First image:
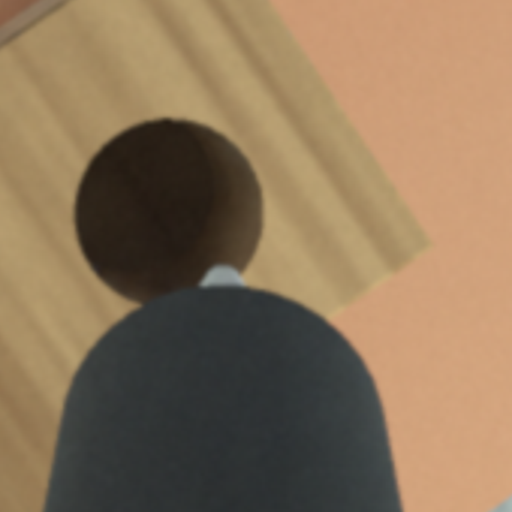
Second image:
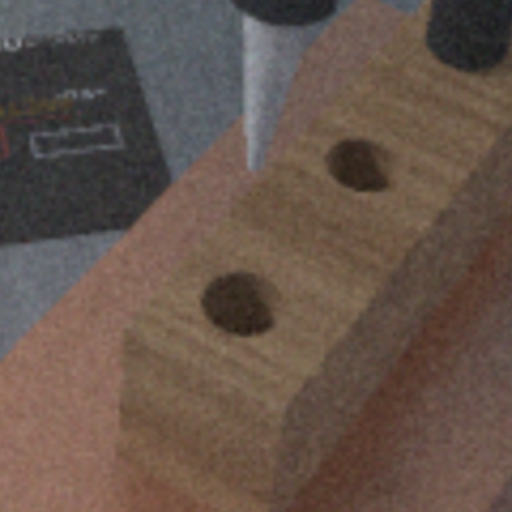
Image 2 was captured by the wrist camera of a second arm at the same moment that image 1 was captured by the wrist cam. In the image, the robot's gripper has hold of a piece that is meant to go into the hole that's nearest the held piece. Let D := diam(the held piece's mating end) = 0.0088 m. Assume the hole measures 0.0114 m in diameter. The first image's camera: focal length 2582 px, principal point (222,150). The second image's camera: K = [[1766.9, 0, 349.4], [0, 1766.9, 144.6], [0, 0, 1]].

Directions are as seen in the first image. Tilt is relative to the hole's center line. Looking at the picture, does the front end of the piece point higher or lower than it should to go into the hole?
higher
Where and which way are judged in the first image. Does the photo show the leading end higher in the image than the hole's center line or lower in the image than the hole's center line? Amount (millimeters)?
Lower, 2 mm
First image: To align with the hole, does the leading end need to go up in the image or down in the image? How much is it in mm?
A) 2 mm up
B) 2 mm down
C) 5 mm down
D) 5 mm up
A
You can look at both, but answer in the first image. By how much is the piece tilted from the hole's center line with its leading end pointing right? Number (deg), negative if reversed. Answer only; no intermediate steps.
7.5
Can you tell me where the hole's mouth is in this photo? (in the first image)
(169,213)
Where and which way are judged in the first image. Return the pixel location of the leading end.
(222,282)
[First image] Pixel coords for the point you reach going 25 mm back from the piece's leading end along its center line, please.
(222,448)
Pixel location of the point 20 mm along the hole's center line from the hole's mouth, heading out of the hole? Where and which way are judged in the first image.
(212,241)
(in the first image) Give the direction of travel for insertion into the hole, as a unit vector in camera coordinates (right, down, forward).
[-0.13, -0.05, 0.99]
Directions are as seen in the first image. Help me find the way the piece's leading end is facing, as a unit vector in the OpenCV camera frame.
[0.00, -0.22, 0.98]
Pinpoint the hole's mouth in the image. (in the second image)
(243,303)
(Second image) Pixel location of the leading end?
(254,167)
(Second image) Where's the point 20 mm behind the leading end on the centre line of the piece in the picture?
(276,28)
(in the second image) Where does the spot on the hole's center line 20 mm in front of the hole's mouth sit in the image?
(256,200)
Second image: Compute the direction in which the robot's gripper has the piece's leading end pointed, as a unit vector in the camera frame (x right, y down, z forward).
[-0.16, 0.84, 0.52]
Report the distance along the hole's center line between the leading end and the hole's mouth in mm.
24 mm
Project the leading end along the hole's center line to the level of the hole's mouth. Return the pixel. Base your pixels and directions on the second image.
(238,294)
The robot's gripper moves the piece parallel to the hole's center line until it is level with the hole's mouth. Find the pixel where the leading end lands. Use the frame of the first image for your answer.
(169,242)
